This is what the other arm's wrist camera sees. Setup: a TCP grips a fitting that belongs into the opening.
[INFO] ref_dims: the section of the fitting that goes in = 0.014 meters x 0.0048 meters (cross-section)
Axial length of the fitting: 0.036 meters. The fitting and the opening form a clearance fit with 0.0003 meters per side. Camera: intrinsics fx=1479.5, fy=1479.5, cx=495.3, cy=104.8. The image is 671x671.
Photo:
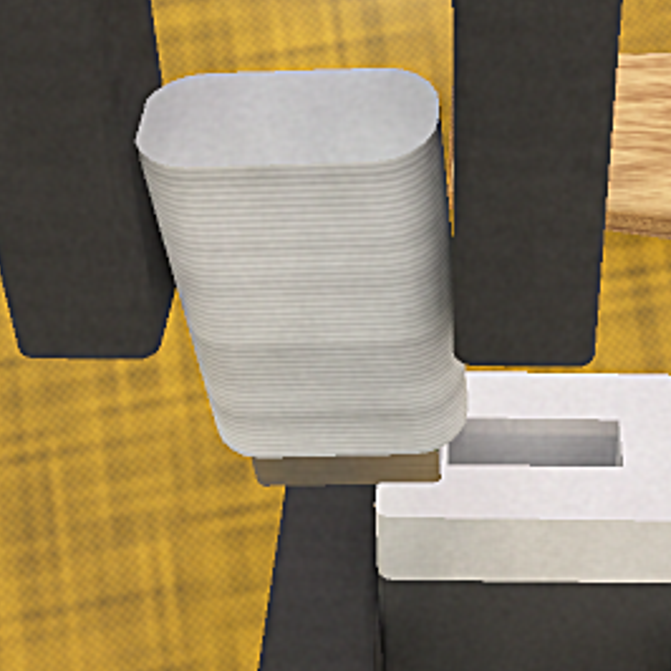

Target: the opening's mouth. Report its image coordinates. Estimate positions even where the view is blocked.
(534, 441)
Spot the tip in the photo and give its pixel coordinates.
(352, 459)
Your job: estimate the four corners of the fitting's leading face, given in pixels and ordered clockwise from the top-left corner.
(270, 436), (439, 432), (437, 482), (263, 486)
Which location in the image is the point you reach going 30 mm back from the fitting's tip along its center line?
(300, 182)
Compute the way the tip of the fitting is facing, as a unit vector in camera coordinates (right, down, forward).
[0.05, 0.75, 0.66]
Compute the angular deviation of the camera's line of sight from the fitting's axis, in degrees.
36 degrees
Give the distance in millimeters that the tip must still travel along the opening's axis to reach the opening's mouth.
5.1 mm
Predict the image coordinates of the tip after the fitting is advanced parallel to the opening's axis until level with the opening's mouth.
(355, 504)
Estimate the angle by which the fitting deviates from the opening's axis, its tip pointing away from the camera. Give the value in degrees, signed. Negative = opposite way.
8
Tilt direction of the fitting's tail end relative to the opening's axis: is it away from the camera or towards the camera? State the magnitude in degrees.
towards, 8 degrees
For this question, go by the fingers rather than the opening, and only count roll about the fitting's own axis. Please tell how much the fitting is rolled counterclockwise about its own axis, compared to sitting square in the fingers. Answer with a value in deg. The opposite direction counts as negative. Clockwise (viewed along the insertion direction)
0
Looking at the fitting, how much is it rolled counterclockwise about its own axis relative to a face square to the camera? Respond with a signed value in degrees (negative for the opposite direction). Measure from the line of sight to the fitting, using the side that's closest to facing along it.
-13
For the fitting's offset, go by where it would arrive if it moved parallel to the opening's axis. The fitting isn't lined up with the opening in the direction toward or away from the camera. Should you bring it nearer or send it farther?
Farther
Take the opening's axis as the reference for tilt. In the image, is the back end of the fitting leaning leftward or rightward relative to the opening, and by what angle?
Leftward, 4°
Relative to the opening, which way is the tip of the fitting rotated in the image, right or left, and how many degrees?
Right, 4 degrees
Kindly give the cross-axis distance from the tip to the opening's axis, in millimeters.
15.9 mm
